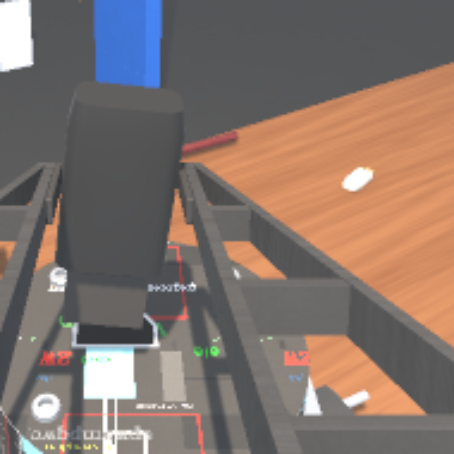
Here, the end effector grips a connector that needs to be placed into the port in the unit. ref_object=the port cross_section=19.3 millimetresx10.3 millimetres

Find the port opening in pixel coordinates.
(115, 328)
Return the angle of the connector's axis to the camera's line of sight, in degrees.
49.5°
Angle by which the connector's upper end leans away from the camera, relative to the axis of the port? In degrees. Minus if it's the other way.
2.0
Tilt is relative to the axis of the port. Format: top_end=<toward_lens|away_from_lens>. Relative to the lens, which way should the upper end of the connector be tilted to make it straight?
top_end=toward_lens
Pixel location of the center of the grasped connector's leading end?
(102, 311)
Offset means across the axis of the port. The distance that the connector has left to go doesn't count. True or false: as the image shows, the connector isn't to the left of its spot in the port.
False
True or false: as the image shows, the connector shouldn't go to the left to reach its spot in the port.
True
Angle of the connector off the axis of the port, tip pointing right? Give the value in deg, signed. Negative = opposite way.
-6.4
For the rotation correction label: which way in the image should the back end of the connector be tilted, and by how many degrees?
Left, 6.4°
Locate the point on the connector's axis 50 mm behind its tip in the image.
(126, 122)
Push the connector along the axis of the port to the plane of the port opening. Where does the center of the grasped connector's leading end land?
(102, 353)
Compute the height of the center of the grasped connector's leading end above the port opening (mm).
13.0 mm
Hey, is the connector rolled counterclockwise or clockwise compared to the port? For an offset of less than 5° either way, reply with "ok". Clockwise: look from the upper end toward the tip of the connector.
ok
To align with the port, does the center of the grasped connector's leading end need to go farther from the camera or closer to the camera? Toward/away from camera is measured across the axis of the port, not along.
farther
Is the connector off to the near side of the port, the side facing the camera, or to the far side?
near
